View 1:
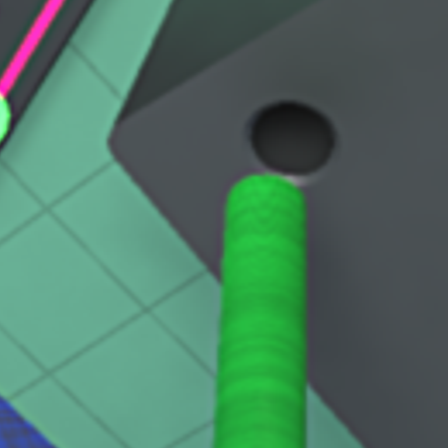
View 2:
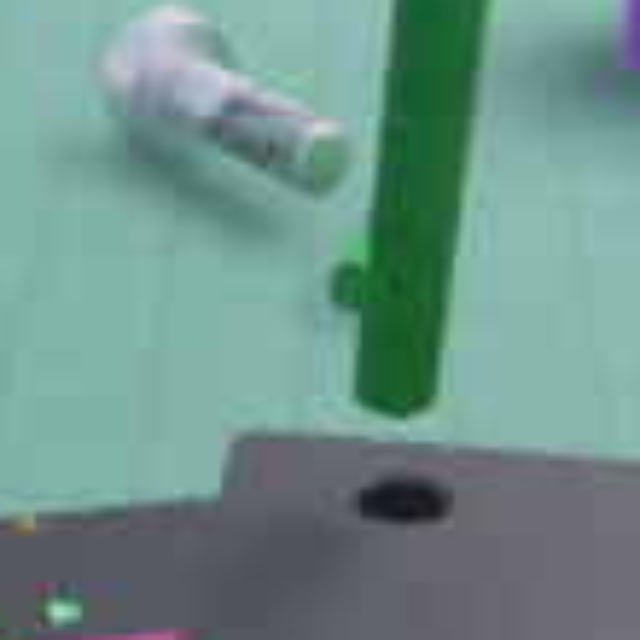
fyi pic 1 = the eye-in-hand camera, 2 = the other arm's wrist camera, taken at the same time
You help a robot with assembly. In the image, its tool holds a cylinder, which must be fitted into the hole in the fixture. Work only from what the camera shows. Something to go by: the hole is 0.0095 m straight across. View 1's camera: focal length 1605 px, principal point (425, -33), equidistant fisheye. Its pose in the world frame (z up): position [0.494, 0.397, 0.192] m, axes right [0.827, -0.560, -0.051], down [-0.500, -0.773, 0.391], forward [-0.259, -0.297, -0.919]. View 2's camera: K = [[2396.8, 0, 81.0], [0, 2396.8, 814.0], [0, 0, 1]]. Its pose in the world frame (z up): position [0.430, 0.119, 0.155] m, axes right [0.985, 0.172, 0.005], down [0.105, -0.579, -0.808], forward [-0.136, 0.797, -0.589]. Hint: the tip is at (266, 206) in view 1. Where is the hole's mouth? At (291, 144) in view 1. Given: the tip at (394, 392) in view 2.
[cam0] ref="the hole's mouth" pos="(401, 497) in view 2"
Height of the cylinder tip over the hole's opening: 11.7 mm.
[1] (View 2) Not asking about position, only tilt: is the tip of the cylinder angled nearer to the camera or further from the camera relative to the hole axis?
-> further
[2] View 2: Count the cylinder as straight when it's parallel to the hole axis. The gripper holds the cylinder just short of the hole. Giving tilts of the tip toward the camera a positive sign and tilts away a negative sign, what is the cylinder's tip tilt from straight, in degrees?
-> -9°
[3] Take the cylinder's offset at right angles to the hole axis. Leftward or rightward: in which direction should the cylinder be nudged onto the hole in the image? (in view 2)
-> Rightward
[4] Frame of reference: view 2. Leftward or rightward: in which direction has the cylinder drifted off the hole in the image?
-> Leftward
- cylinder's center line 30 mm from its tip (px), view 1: (260, 407)
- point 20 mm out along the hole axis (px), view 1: (266, 240)
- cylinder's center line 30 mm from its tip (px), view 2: (427, 116)
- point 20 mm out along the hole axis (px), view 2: (418, 314)
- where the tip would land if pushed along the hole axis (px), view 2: (385, 497)
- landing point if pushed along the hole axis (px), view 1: (280, 152)
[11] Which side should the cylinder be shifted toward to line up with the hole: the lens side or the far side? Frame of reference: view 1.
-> the lens side
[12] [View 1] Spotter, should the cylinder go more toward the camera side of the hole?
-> Yes
